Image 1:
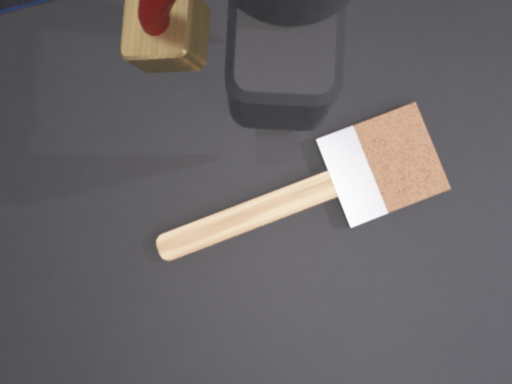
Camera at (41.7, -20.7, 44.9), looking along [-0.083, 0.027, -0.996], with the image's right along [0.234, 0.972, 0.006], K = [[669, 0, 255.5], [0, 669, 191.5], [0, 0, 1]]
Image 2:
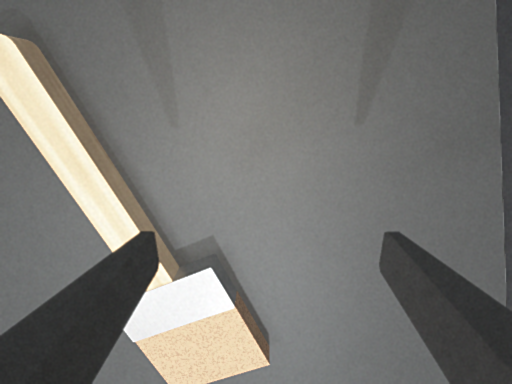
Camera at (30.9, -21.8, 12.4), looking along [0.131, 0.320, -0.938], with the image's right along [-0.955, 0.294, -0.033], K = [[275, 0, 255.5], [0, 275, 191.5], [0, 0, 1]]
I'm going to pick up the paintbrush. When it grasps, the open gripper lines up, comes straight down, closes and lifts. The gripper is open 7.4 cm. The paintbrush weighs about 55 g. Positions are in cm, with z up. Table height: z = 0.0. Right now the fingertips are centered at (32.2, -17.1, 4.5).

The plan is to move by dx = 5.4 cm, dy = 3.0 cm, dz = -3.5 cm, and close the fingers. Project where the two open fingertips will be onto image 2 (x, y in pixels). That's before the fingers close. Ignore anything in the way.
(111, 285) and (254, 287)

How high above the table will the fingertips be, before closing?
1.0 cm

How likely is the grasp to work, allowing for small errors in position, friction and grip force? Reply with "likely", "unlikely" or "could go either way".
could go either way

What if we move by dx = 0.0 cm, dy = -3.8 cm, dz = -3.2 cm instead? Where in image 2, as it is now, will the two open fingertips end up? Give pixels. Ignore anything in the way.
(147, 125) and (334, 123)

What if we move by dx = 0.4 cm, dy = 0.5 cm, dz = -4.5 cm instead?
(187, 211) and (337, 210)

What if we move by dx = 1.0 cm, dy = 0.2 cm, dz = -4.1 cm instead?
(171, 212) and (326, 212)

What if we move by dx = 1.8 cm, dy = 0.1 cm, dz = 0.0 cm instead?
(112, 263) and (328, 264)

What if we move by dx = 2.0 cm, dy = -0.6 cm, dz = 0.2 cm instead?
(94, 249) and (318, 250)
